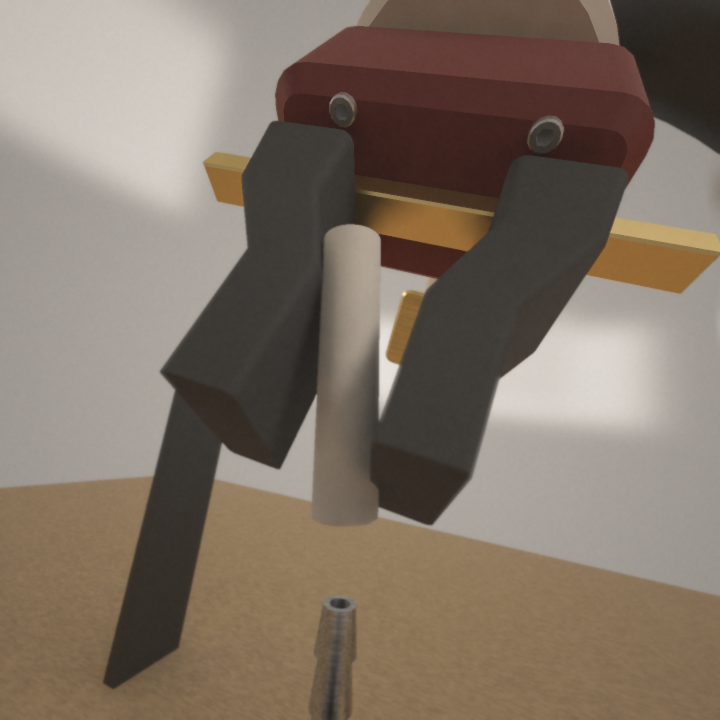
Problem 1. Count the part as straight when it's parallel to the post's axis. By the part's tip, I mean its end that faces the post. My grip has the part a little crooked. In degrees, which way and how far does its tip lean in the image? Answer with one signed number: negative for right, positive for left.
-4°

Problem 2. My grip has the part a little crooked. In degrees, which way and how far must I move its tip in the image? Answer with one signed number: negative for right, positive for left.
4°

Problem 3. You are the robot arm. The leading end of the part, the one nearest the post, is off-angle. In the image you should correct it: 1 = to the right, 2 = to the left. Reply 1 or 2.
2

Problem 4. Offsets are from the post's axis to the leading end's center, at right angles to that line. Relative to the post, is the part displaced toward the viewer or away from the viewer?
Toward the viewer

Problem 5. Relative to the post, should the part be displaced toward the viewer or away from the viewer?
Away from the viewer
